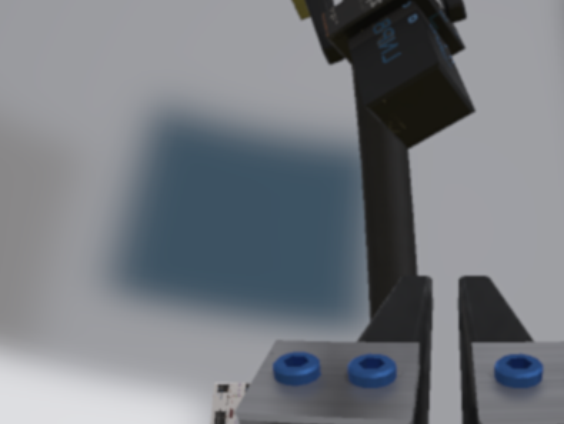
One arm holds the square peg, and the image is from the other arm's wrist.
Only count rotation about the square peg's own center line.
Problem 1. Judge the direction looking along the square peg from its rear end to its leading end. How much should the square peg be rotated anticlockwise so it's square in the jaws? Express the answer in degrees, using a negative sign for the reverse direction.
+16

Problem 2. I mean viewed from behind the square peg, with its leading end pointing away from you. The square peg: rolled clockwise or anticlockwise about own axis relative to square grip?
Clockwise

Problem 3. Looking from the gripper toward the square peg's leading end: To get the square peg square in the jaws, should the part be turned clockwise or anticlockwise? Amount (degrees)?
16 degrees anticlockwise

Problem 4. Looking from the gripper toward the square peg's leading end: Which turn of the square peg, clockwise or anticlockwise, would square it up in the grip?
Anticlockwise
